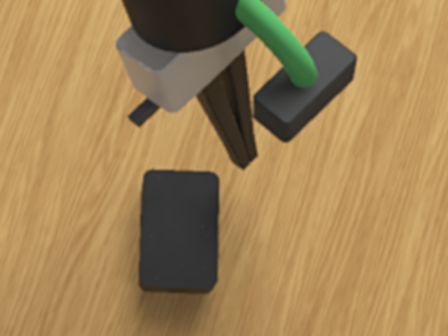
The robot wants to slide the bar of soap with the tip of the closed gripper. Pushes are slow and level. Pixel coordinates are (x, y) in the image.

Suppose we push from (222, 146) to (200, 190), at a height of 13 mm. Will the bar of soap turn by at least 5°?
No.
